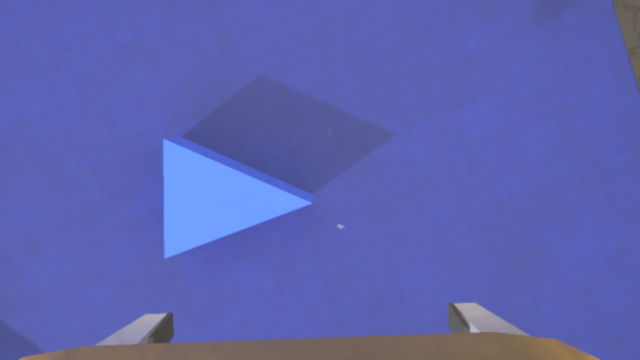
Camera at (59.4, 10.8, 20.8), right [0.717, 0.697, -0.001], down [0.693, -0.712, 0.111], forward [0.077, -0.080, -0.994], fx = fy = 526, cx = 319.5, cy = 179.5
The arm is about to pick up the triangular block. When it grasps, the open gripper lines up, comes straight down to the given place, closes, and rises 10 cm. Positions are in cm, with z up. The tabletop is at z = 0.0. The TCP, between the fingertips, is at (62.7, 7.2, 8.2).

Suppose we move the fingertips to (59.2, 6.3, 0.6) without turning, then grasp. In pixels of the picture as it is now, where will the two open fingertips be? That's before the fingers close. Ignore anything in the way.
(146, 203) and (321, 197)

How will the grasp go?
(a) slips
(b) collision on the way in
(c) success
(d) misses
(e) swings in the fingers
c

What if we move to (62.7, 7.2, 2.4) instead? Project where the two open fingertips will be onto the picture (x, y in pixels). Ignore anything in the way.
(218, 261) and (408, 254)

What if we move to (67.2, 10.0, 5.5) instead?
(371, 325) and (597, 318)
